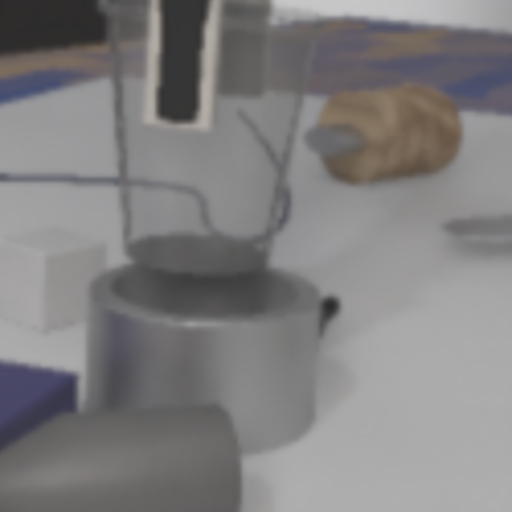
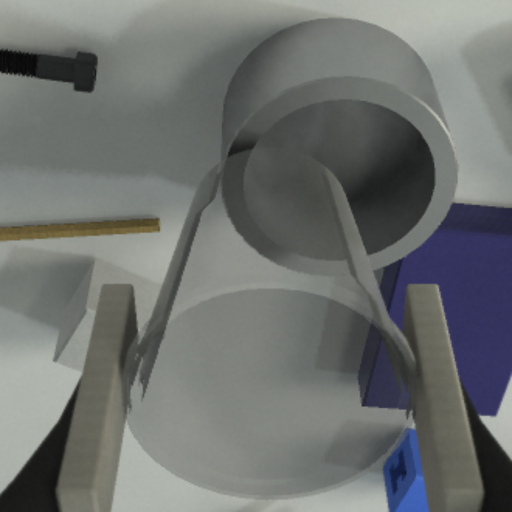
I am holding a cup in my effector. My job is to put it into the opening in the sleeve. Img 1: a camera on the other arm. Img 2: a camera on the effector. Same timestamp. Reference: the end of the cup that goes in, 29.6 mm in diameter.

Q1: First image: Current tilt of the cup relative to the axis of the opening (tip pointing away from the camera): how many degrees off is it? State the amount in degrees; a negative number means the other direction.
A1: -1
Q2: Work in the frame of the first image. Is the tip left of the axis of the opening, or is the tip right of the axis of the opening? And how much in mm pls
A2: 2 mm left
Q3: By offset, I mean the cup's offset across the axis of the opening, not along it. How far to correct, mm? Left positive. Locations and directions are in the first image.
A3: -2 mm
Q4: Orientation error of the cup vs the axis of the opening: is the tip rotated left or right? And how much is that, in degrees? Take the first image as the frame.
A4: 1° left
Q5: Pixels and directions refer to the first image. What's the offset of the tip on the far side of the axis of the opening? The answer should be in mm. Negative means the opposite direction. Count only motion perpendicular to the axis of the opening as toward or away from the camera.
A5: +14
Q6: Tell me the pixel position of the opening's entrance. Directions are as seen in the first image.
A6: (205, 288)
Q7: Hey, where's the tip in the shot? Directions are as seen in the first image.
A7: (197, 255)
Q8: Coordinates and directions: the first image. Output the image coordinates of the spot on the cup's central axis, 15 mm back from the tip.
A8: (202, 181)
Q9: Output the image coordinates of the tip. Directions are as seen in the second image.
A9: (269, 215)
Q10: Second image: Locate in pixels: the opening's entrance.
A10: (339, 184)
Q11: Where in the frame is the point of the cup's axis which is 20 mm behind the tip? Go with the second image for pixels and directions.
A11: (269, 280)
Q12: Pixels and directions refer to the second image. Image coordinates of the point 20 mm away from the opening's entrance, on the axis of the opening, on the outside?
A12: (348, 248)
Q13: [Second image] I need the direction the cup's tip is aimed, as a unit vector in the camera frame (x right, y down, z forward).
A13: [0.00, -0.58, 0.81]
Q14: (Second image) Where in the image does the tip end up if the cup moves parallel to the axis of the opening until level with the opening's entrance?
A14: (269, 207)
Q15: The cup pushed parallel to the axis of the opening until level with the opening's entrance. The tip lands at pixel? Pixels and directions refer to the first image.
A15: (196, 268)
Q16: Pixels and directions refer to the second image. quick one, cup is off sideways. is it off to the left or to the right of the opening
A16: to the left
